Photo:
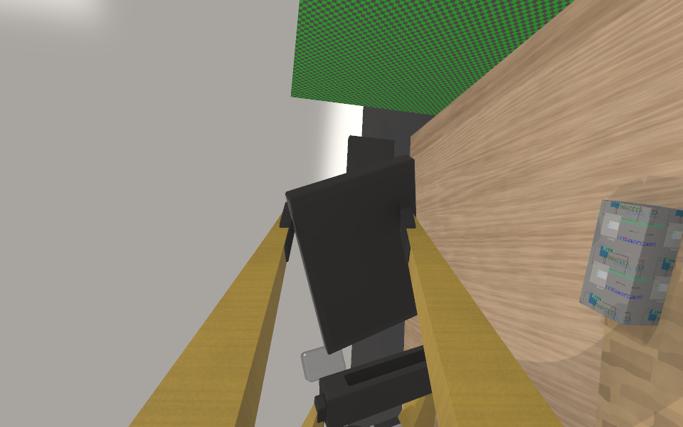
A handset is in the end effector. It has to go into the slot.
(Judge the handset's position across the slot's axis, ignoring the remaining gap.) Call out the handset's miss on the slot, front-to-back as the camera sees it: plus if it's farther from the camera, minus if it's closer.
-11.0 mm

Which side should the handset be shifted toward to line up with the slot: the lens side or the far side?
the far side

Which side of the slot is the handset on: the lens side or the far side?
the lens side

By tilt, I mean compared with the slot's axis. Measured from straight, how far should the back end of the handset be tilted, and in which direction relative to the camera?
8°, away from the camera

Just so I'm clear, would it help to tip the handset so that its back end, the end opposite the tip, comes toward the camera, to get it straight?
No

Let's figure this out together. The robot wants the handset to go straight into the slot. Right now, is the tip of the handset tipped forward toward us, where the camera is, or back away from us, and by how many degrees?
Back away from us, 8 degrees.

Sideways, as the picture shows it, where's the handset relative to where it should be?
Too far left

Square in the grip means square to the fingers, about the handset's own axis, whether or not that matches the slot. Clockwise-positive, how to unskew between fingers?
+24°

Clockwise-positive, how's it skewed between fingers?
-24°

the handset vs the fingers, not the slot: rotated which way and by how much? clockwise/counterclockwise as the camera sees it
counterclockwise, 24°

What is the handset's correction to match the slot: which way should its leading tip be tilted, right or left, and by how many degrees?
Left, 7 degrees

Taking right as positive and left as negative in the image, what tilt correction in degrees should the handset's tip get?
-7°
